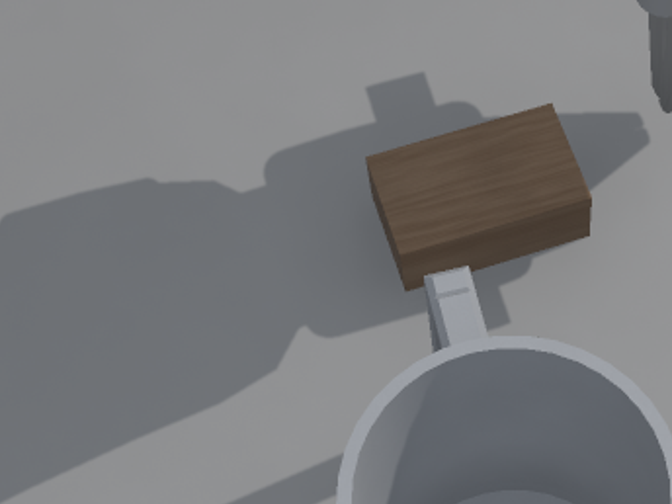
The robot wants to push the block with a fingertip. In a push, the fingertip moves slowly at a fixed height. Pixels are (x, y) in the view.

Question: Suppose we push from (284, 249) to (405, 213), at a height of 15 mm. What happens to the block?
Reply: It slides along with almost no turn.
